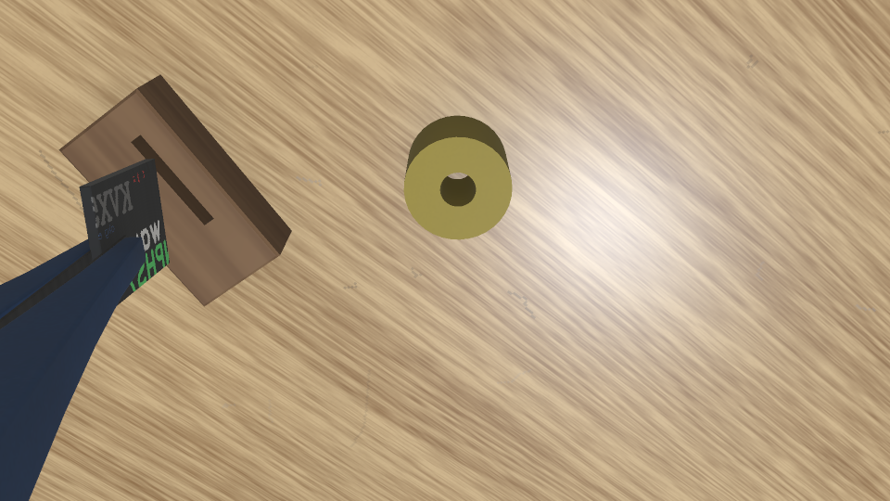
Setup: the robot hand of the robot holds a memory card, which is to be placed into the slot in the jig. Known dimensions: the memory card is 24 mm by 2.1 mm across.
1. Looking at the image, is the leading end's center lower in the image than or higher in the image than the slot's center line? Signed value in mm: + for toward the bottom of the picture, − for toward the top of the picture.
4.5

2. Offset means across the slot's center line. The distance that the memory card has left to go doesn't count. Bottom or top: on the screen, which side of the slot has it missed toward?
bottom
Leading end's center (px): [158, 211]
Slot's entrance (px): [173, 181]

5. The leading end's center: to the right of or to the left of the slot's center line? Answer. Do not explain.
Left

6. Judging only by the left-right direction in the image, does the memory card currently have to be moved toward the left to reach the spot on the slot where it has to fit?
No
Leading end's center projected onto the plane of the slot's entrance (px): [169, 199]
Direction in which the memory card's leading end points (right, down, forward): [0.01, -0.27, 0.96]
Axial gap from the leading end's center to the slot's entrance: 8.1 mm
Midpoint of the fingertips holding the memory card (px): [120, 246]

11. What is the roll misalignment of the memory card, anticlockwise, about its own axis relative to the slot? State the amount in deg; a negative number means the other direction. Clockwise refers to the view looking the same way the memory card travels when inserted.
-32

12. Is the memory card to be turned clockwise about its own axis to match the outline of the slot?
No
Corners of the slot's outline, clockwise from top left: [130, 142], [140, 134], [214, 218], [204, 225]

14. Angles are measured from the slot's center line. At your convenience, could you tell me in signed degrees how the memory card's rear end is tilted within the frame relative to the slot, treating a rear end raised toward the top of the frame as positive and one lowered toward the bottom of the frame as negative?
+8°

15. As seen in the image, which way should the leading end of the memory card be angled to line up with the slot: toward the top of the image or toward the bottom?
top
